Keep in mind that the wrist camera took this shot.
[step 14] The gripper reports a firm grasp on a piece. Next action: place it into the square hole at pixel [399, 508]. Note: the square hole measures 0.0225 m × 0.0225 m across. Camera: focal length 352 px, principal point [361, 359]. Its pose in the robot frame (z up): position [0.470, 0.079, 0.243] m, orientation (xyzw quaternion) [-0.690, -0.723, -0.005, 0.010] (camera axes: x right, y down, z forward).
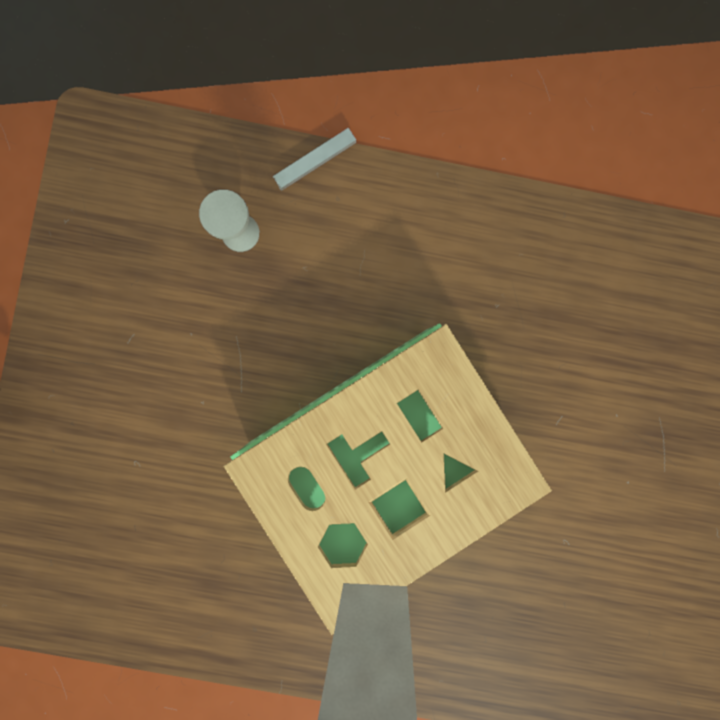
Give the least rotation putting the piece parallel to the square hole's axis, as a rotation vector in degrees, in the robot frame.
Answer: [-5, -4, 0]
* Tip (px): [375, 615]
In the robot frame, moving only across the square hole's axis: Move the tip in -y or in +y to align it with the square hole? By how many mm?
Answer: +y, 18.1 mm
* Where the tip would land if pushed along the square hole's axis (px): [366, 507]
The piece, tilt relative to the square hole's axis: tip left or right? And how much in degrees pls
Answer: Right, 6 degrees
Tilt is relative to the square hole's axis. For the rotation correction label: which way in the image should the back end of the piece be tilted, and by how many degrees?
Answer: Right, 6°
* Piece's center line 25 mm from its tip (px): [370, 696]
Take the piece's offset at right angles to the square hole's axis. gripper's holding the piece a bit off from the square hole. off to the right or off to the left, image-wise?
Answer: to the left
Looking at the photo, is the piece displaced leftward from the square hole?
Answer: Yes
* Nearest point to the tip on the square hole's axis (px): [432, 617]
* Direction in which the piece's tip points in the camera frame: [0.08, -0.05, 1.00]
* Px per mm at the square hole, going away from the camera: 1.9
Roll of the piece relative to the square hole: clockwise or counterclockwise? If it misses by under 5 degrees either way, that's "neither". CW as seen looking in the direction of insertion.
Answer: Clockwise
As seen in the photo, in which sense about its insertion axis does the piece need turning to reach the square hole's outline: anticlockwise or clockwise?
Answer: anticlockwise
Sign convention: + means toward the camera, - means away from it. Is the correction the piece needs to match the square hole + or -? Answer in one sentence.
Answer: The correction is -.
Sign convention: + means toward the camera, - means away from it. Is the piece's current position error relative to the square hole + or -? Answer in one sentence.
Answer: The error is +.
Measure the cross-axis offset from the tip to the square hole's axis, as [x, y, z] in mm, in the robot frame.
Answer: [0.1, 18.1, 0.0]
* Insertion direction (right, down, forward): [-0.02, 0.01, 1.00]
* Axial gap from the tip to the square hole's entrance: 80.5 mm
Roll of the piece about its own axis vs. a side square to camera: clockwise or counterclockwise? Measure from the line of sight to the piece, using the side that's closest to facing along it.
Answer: Counterclockwise
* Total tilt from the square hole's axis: 7 degrees
